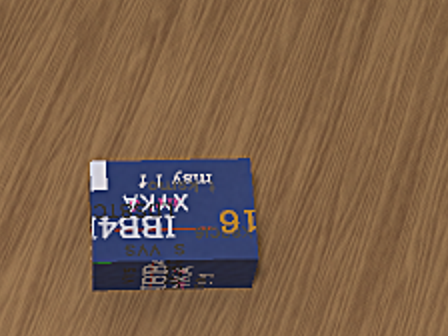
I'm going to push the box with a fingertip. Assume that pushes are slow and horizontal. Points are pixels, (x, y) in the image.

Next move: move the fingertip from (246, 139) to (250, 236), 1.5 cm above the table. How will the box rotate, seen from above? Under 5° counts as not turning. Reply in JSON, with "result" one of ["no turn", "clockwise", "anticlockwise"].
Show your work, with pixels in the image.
In the image, it goes mostly down.
The center of mass is at (171, 224).
The push's line passes right of the center of mass.
Pushing down, right of the center of mass, turns it clockwise.
Answer: {"result": "clockwise"}
